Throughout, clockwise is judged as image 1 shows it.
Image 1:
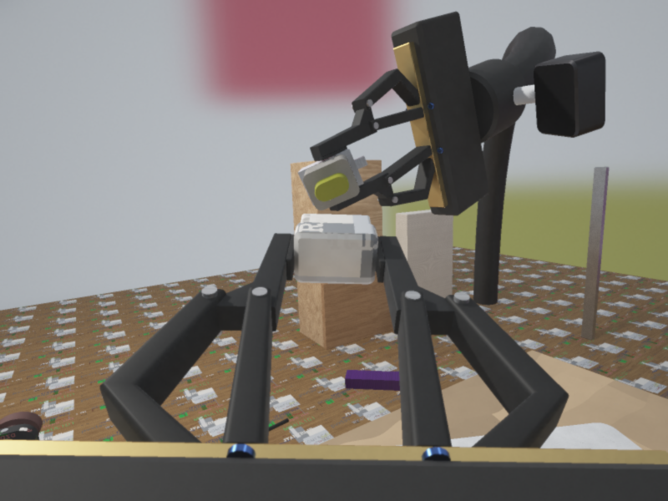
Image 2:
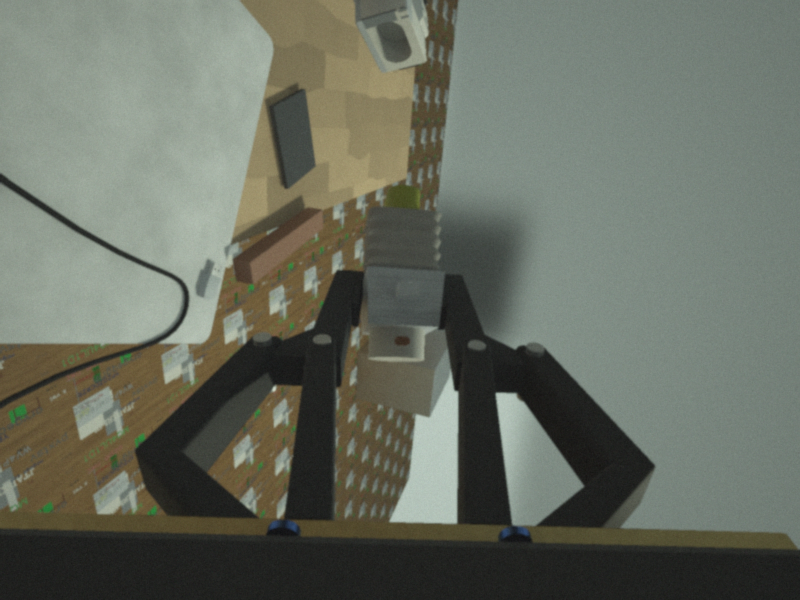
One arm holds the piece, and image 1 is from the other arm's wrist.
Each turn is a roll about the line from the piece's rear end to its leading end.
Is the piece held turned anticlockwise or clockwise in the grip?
anticlockwise
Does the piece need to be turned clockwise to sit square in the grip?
yes
